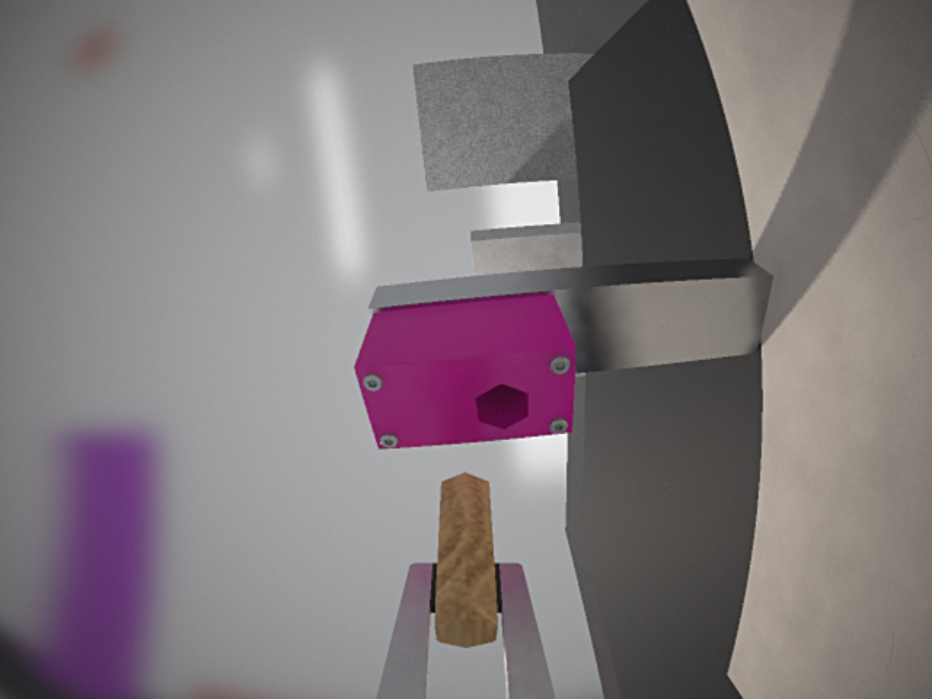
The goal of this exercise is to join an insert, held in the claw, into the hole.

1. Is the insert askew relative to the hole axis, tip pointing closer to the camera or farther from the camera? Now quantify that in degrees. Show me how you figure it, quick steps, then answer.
If it were straight, the insert would be seen about 50° from end-on
It's seen about 47° from end-on
Its back end leans 50 - 47 = 3° closer to the camera, so its tip points farther from the camera
So: Farther, 3°
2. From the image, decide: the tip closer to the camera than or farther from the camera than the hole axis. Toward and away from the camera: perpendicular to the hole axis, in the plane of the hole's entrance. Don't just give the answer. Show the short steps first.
Tip at [465, 489], hole at [502, 407]
Gap along the axis ≈ 9.6 mm
Pushed straight in, it lands at [464, 470]
Its miss has a component of 60.2 px farther from the camera
Scale that way ≈ 1.99 px/mm
Offset = 60.2 / 1.99 = 30.3 mm
So: Farther
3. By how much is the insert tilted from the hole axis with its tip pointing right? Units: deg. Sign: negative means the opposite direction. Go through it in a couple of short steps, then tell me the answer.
Tip at [465, 489]
50 mm back along its center line: [466, 608]
If it were straight, that would be at [467, 612]
The difference has a component of 0.4 px left
At about 3.4 px/mm, that's 0.4 / 3.4 = 0.1 mm
Its back end leans asin(0.1 / 50) = 0° that way
So: 0
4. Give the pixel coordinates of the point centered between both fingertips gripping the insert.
[466, 567]
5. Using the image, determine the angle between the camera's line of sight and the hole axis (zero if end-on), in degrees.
39°
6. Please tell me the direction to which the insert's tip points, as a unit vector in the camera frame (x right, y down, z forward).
[-0.01, -0.48, 0.87]
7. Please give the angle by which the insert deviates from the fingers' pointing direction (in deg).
5°
